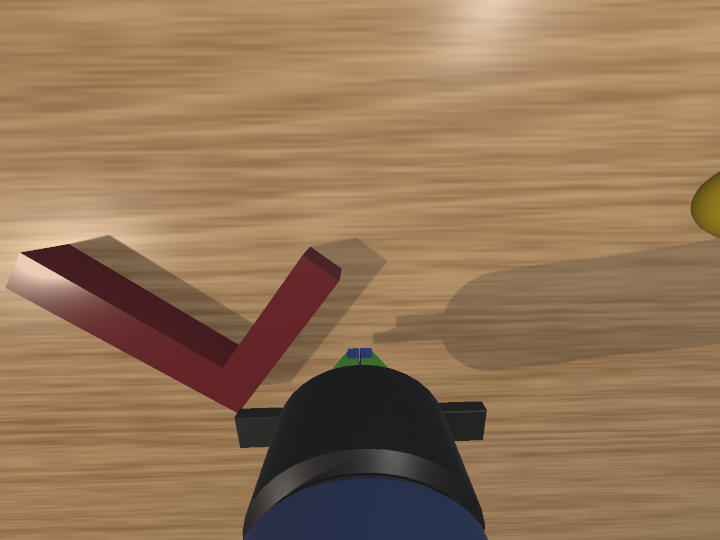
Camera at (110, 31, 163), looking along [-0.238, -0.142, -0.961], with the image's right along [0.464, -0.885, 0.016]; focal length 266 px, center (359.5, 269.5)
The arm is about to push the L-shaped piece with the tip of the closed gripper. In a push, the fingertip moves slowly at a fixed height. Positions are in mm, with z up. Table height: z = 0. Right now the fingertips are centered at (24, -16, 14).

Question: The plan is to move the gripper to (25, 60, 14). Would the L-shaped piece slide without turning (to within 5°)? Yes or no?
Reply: No
